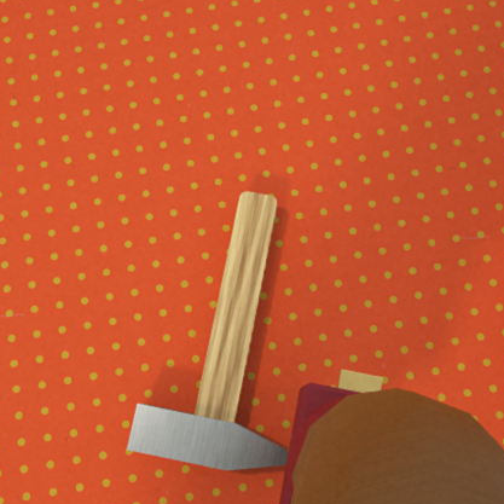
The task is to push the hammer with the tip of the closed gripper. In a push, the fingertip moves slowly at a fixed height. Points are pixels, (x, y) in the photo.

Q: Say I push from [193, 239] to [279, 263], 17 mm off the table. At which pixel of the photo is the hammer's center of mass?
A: [207, 428]

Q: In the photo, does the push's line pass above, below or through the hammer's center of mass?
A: Above it

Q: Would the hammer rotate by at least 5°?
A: Yes
